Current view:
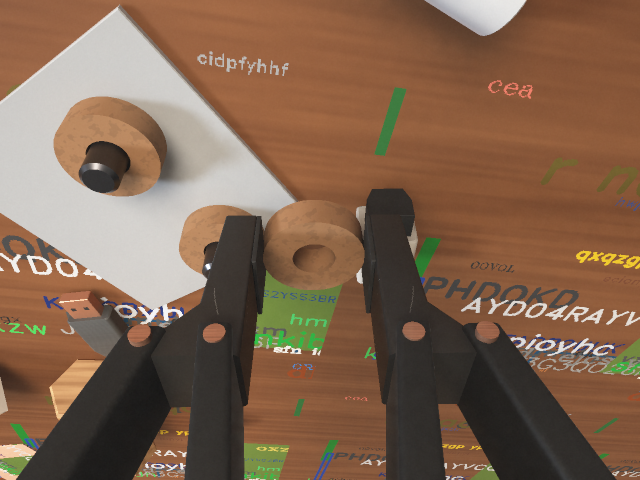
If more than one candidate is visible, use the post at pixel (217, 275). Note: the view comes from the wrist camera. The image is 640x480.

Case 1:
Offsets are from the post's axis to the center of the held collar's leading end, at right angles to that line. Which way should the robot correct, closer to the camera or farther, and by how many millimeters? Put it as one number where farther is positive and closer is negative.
+24.9 mm

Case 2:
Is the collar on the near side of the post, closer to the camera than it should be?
Yes

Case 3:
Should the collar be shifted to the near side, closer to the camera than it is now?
No

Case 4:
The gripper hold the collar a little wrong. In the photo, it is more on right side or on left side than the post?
Right side

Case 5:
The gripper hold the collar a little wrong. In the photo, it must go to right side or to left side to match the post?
Left side

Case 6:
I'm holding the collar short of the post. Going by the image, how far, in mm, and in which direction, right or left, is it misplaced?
27.7 mm, right
